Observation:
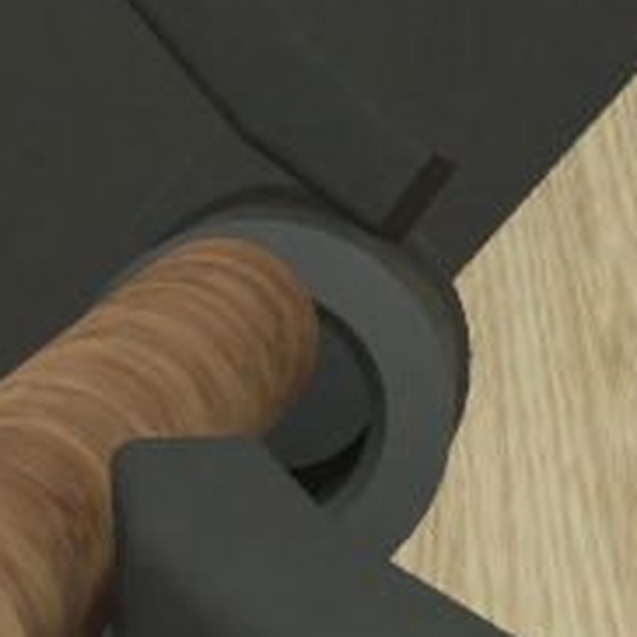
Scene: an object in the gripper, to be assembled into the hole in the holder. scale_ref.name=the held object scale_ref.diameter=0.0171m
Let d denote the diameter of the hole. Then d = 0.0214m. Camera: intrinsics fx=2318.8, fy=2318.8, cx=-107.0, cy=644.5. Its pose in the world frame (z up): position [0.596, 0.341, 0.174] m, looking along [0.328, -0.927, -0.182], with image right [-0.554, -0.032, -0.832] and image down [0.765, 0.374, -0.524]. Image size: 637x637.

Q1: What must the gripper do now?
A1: Swing the object's rear end 7.1° to the right and 7.0° toward the top of the picture, pivoting on its leading end. Move the object 1.9 mm to the right and 9.0 mm toward the bottom of the picture. Then push it straight in.
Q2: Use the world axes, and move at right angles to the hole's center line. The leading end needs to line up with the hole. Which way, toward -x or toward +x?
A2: +x
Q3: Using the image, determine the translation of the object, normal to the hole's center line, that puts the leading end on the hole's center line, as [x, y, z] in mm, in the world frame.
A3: [6.3, 1.6, -6.5]
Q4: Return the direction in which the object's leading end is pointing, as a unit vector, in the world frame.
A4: [-0.17, -0.95, -0.28]
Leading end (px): [220, 335]
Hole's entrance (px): [251, 419]
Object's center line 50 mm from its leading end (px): [51, 499]
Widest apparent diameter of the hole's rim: 231 px
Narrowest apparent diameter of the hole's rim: 227 px
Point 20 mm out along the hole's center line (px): [230, 452]
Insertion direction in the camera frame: [0.24, -0.23, 0.94]
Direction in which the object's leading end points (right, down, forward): [0.35, -0.34, 0.87]
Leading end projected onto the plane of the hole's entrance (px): [234, 321]
